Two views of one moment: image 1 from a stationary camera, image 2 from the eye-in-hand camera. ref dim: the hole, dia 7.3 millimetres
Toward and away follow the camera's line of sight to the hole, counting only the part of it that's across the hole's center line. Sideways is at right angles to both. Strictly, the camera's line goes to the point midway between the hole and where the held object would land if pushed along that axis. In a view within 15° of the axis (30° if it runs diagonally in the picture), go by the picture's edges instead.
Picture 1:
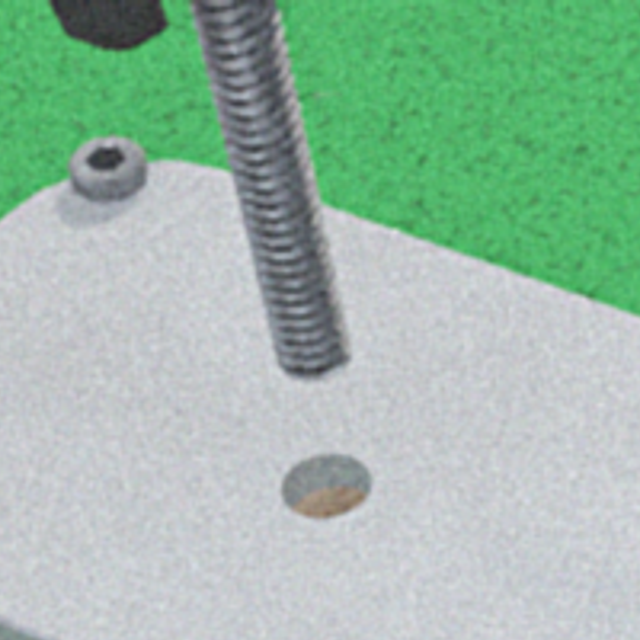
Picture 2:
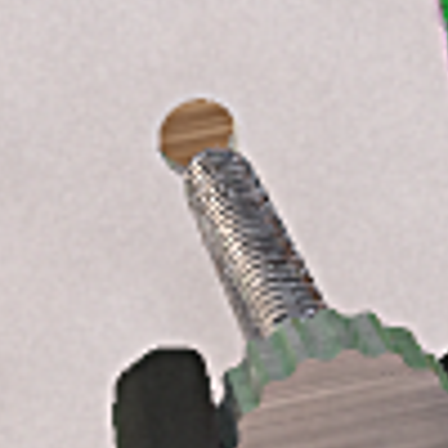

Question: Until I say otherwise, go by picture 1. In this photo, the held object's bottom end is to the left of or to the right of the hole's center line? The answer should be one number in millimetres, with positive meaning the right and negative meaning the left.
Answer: 1.2

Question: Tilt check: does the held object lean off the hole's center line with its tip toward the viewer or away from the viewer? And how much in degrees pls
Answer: 1.6° toward
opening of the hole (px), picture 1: [326, 486]
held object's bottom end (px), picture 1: [315, 358]
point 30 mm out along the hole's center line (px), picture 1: [262, 186]
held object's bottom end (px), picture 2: [218, 180]
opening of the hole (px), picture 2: [199, 139]
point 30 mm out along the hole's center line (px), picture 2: [269, 273]
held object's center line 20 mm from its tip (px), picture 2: [268, 287]
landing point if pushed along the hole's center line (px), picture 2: [190, 128]
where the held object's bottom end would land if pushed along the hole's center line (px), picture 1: [342, 486]

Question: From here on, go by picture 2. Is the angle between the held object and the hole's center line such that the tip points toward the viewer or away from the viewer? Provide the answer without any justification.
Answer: toward

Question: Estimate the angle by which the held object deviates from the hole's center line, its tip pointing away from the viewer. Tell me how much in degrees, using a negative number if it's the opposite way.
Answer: -1.6
